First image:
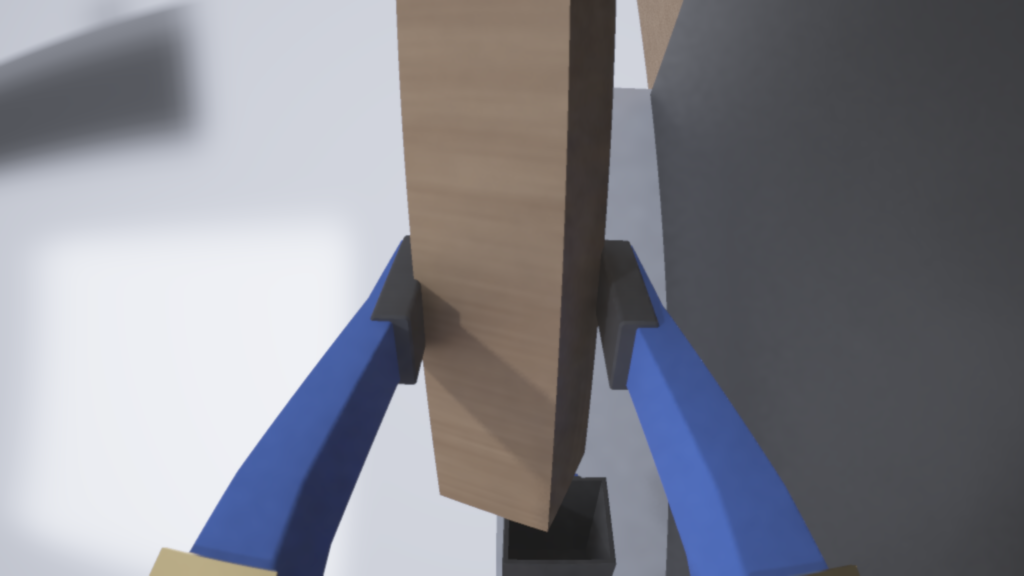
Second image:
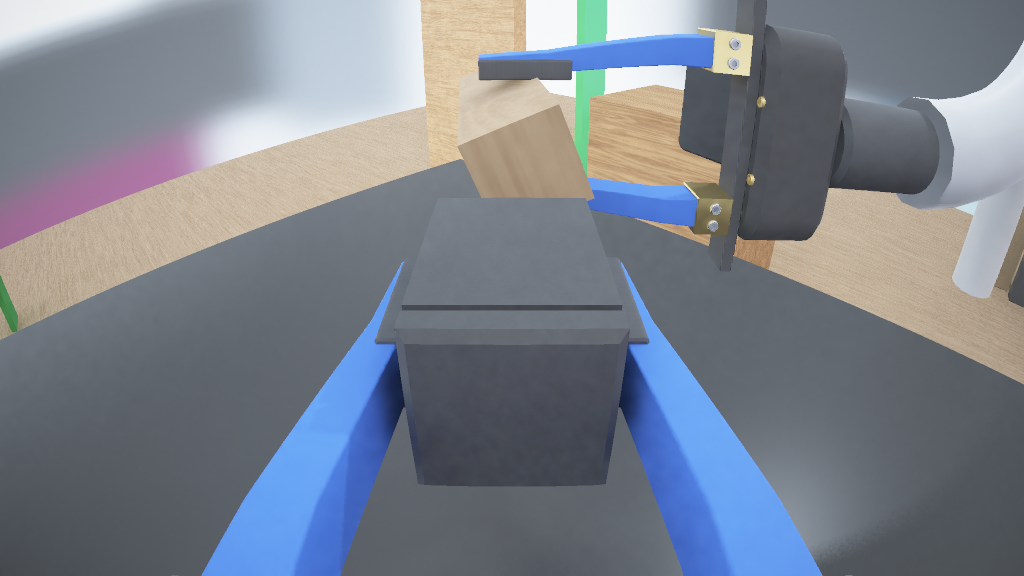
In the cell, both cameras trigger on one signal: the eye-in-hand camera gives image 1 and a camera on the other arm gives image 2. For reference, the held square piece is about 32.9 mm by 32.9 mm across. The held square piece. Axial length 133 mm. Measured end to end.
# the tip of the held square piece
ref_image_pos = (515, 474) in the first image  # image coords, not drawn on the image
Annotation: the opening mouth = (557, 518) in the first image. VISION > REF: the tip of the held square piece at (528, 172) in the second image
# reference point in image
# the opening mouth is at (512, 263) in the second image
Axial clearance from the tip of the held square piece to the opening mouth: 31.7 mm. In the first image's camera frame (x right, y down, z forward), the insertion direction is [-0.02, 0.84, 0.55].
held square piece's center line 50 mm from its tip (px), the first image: (515, 334)
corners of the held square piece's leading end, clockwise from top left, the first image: (488, 425), (584, 452), (547, 531), (439, 495)
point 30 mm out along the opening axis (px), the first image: (565, 465)
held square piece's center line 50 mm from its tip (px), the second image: (514, 132)
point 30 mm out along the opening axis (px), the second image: (512, 220)
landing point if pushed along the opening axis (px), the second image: (531, 209)
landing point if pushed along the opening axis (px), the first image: (513, 529)
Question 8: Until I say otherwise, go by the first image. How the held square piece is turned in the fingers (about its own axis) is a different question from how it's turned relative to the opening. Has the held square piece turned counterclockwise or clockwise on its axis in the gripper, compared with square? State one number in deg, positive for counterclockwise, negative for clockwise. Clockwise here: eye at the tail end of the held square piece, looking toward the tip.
-22
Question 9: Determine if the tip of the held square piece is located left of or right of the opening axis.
left
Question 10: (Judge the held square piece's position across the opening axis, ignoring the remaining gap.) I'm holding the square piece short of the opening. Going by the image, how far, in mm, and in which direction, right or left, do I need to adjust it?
15 mm, right
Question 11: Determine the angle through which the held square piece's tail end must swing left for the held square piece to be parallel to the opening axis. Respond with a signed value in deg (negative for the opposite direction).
-2
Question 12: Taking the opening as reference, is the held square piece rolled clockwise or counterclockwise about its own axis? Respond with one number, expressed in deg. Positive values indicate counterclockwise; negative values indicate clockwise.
-22
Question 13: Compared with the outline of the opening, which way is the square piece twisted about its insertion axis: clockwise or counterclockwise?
It's twisted clockwise.
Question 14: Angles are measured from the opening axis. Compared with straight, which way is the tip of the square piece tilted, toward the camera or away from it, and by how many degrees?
Toward the camera, 5°
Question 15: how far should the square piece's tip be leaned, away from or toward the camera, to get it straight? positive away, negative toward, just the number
+5°
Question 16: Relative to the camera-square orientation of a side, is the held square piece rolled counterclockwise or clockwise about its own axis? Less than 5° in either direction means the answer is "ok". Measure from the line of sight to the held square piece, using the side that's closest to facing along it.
clockwise
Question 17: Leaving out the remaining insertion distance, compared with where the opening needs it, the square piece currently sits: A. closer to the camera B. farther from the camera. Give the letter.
A
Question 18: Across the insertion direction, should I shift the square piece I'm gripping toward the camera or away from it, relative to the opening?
I should shift it away from the camera.
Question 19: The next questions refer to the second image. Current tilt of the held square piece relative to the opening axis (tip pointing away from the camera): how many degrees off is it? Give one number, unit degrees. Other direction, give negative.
1
